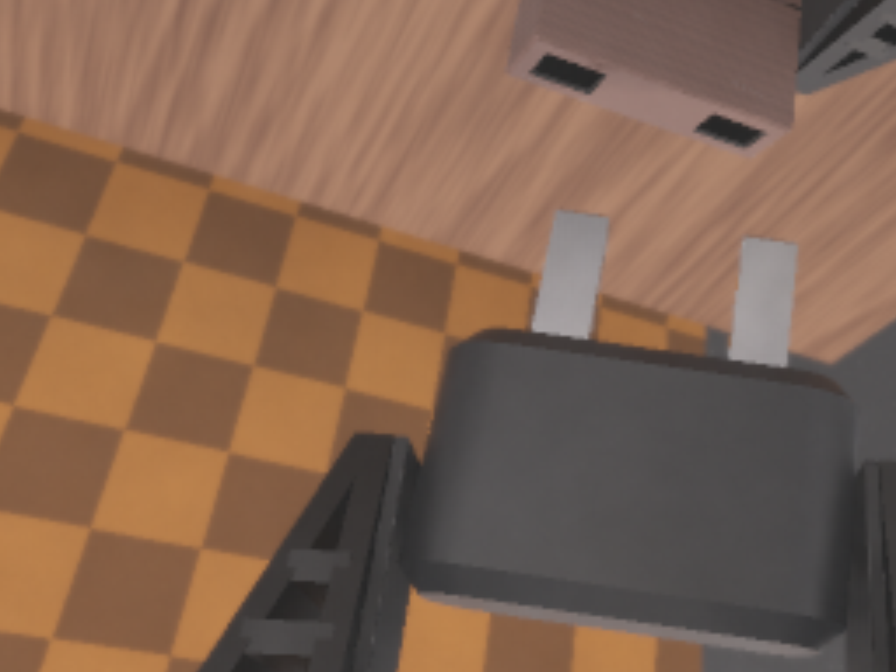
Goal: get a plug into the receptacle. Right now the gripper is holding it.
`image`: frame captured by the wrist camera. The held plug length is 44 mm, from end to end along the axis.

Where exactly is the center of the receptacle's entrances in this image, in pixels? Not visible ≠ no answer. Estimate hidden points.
(651, 104)
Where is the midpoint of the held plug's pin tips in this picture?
(676, 230)
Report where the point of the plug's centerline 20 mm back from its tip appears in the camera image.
(652, 394)
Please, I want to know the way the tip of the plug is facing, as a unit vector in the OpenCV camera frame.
[0.13, -0.89, 0.44]
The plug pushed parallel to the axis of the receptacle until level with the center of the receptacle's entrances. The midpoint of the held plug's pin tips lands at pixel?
(689, 119)
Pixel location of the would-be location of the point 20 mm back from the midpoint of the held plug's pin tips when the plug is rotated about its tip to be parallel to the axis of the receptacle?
(657, 396)
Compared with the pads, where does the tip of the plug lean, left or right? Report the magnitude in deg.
5° right
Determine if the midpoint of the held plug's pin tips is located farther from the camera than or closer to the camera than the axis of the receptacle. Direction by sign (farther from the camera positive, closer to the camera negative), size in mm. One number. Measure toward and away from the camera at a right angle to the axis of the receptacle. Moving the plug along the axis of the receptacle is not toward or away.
2.6
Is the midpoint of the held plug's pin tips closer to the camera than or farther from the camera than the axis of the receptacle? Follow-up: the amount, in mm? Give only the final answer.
2.6 mm farther
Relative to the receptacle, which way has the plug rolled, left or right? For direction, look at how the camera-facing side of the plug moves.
Left
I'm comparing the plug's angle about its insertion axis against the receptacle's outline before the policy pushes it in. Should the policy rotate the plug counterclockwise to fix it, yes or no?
No.
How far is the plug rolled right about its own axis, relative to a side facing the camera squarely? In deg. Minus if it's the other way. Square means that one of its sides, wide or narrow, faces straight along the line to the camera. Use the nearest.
-1
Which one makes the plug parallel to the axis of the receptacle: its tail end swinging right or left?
Right
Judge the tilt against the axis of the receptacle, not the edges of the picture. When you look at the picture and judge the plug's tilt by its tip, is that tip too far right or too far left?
The tip is too far right.
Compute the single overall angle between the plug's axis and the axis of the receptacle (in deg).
2
